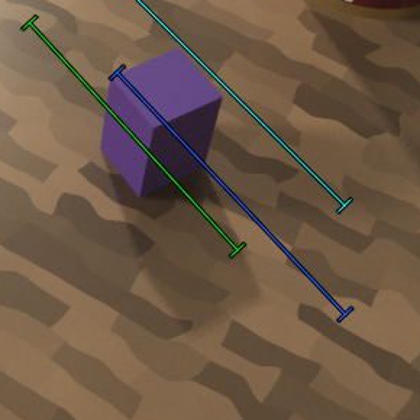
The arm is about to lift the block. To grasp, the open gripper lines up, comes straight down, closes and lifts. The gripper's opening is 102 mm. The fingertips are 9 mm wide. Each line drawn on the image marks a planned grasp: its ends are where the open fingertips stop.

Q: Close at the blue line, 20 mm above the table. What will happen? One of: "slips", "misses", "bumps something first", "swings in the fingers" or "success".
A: success
